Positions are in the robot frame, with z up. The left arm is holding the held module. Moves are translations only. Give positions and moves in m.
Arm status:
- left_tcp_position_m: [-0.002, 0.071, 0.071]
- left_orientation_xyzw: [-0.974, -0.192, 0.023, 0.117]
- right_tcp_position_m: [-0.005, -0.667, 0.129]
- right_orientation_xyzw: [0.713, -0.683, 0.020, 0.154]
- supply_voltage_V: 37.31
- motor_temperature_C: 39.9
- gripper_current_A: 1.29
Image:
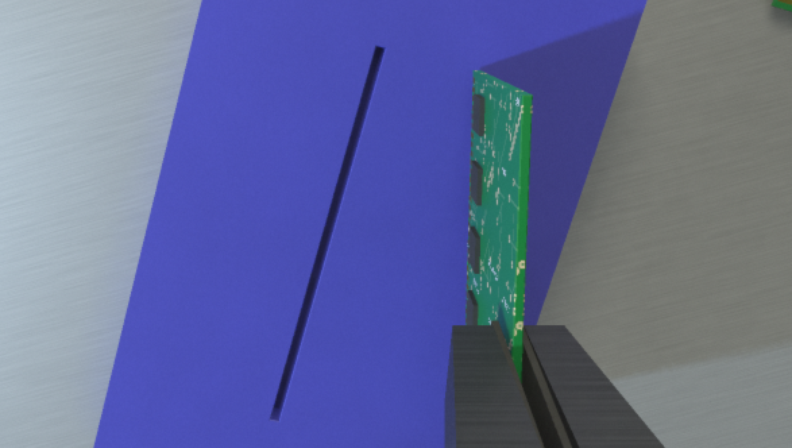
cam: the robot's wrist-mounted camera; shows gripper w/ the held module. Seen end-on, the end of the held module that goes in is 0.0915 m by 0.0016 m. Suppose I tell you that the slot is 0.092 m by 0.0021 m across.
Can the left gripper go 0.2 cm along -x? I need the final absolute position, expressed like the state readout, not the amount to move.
[-0.004, 0.071, 0.071]
